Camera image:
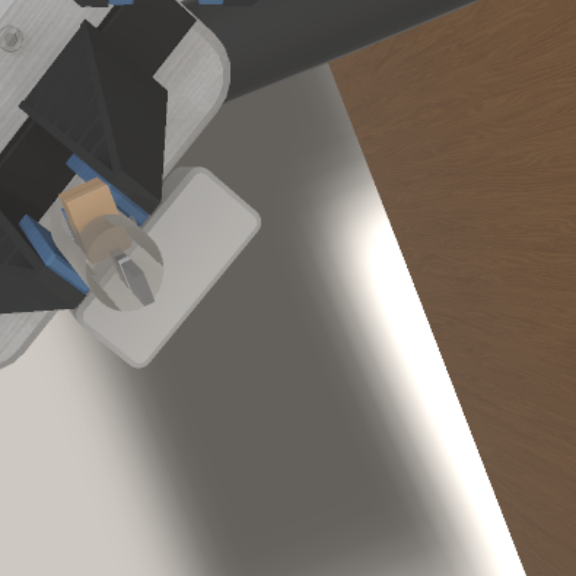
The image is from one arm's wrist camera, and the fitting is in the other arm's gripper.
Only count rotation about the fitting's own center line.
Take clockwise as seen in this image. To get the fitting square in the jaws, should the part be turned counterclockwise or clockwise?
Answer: counterclockwise

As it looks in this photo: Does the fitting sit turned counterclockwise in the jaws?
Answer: no
